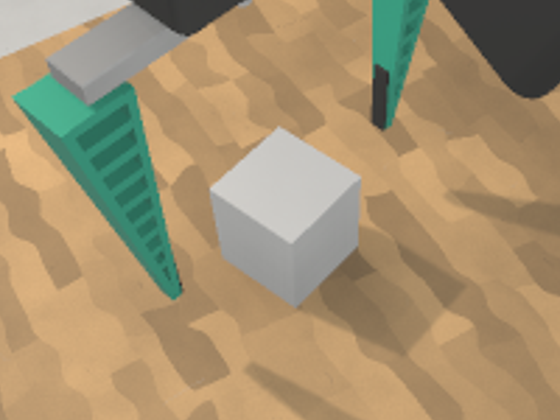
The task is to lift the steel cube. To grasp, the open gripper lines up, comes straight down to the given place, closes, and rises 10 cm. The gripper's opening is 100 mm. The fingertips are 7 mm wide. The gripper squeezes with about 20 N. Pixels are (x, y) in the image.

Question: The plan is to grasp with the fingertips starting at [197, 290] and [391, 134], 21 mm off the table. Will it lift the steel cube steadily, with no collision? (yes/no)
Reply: yes
